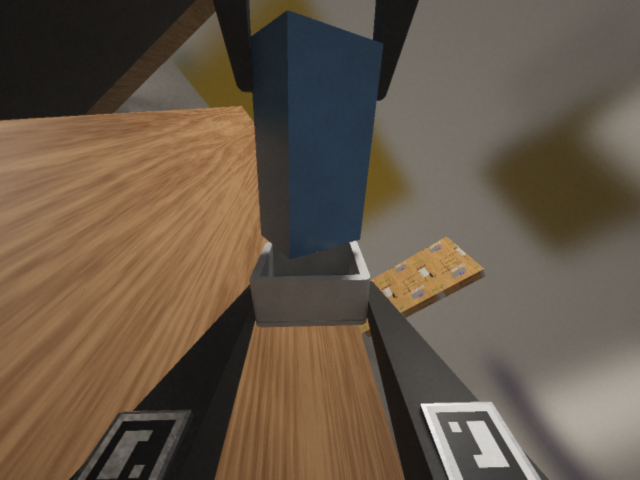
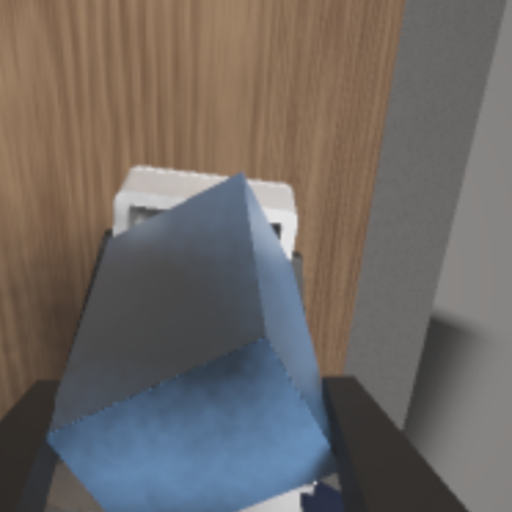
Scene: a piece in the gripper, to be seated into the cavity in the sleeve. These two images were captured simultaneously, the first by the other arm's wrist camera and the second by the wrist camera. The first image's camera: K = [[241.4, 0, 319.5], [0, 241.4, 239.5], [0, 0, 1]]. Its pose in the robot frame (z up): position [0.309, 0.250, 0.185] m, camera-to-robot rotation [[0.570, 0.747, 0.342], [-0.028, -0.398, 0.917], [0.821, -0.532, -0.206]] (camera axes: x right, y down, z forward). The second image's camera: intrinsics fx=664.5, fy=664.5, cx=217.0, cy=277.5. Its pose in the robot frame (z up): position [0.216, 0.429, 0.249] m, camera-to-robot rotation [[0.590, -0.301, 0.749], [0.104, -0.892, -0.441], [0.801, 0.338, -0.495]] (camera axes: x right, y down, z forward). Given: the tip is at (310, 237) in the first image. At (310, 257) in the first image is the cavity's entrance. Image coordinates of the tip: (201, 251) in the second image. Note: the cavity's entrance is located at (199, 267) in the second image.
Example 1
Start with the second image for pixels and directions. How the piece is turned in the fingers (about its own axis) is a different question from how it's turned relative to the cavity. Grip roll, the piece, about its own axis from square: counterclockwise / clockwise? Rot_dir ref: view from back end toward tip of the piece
Counterclockwise

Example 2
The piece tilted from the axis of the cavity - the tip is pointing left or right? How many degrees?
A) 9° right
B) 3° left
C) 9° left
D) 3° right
B

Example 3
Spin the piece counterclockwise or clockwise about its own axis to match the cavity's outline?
Clockwise

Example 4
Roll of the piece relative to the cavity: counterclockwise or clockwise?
Counterclockwise

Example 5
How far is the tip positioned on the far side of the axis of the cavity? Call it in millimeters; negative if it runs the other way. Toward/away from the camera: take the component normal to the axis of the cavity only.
-8

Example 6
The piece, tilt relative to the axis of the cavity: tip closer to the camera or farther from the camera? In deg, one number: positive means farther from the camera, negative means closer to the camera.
0
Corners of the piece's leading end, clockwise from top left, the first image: (261, 235), (324, 222), (360, 239), (289, 259)
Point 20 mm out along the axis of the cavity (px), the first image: (309, 217)
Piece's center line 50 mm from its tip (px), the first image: (313, 123)
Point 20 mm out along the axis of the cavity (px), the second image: (194, 301)
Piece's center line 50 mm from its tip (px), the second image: (198, 358)
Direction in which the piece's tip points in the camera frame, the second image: [-0.01, -0.45, 0.89]
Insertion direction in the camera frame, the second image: [0.04, -0.44, 0.90]
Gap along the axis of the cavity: 7 mm
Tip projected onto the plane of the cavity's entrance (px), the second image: (202, 241)
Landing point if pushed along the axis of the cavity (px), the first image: (310, 250)

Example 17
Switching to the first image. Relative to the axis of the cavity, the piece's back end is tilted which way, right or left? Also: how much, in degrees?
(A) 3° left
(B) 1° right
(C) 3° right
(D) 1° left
C

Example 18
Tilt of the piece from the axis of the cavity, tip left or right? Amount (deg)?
Left, 3°
